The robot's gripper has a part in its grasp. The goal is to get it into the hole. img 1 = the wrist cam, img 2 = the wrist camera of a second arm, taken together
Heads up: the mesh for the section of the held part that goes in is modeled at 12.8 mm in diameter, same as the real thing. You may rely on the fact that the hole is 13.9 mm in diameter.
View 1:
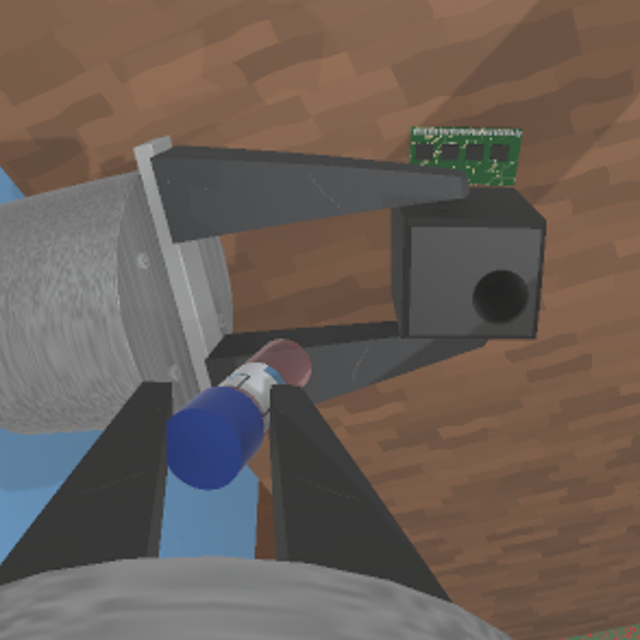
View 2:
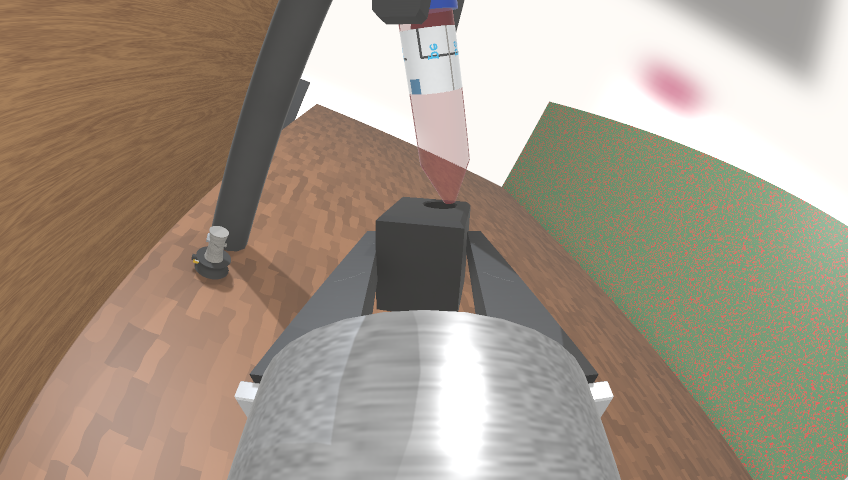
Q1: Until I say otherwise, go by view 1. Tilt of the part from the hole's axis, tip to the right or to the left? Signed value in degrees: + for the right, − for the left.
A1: 12

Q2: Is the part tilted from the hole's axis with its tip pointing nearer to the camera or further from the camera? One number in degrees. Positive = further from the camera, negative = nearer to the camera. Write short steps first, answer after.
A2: Tip at (297, 352)
50 mm back along its center line: (224, 426)
If it were straight, that would be at (289, 462)
The difference has a component of 44.2 px nearer to the camera
At about 4.72 px/mm, that's 44.2 / 4.72 = 9.4 mm
Its back end leans asin(9.4 / 50) = 11° that way, so its tip points further from the camera
Answer: 11

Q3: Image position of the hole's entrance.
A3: (500, 297)

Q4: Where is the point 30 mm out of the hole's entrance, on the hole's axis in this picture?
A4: (527, 345)

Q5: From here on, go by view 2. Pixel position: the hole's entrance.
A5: (440, 204)

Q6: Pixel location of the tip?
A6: (449, 201)

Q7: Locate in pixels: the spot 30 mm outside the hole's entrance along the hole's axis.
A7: (443, 132)

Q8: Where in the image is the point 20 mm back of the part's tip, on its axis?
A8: (440, 129)

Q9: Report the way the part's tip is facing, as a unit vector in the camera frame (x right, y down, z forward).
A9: [0.14, 0.85, 0.52]

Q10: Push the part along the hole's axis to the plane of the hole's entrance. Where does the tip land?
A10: (446, 248)

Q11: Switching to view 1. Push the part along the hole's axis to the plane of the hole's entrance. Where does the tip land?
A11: (299, 330)
